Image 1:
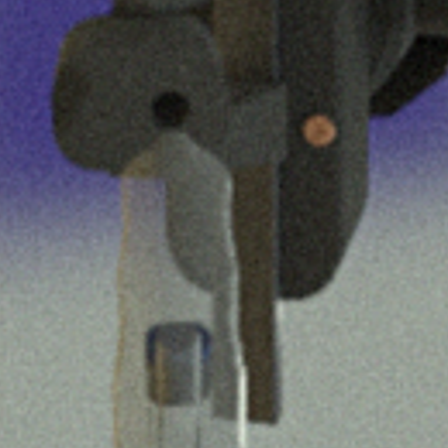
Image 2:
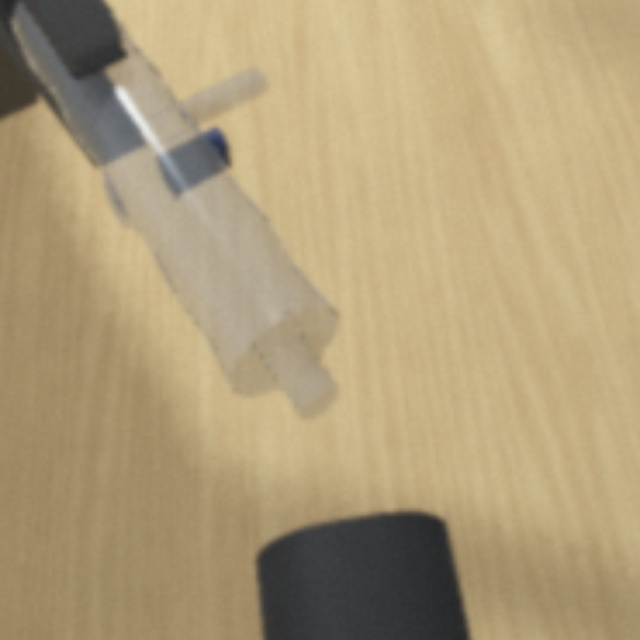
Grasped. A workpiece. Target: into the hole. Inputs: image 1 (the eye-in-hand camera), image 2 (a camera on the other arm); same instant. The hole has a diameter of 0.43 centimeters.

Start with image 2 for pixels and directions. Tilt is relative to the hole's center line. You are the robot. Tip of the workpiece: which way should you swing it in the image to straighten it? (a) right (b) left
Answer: b
